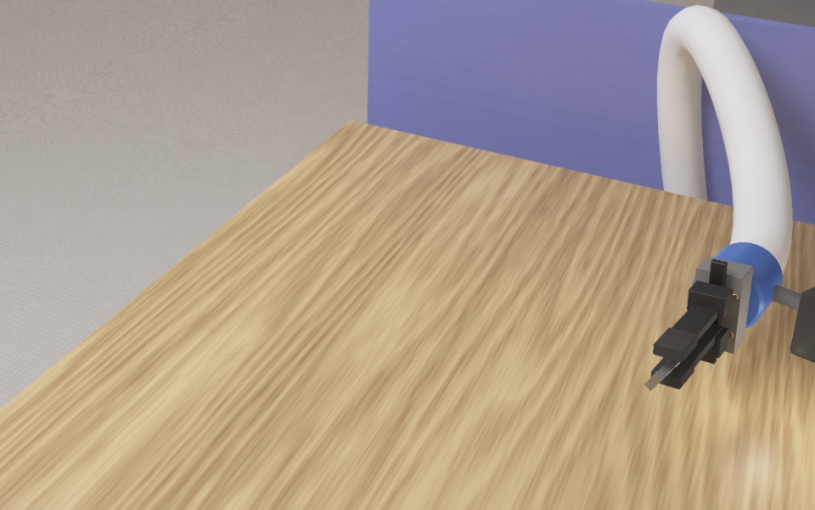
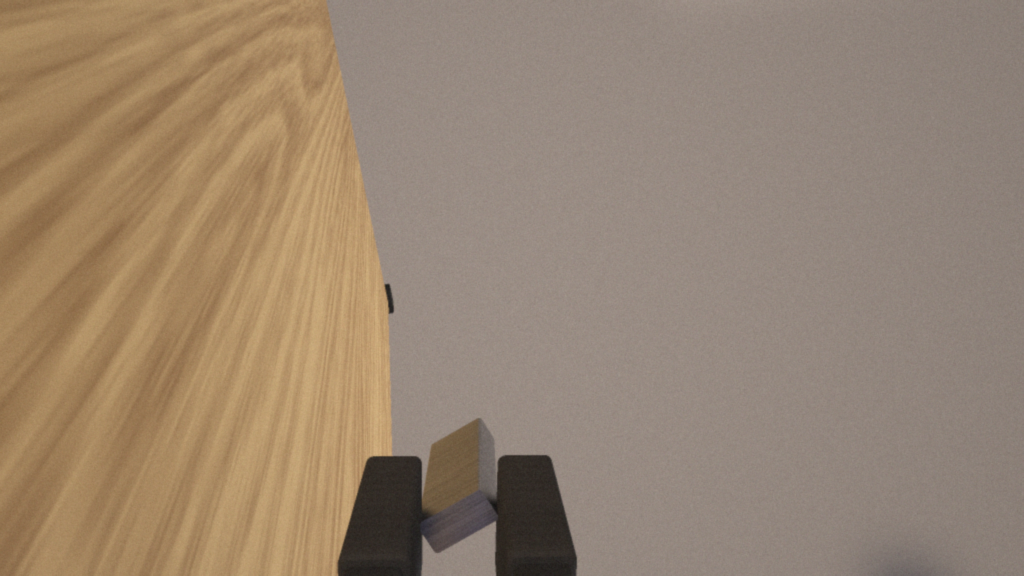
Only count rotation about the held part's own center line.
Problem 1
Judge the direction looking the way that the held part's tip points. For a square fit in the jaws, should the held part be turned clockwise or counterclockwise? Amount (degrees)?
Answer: Clockwise, 32 degrees

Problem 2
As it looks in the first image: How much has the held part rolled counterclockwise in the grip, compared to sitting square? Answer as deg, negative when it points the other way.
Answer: -32

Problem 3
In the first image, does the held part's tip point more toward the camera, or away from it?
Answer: Toward

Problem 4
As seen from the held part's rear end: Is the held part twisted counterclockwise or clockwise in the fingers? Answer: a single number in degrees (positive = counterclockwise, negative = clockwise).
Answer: 32
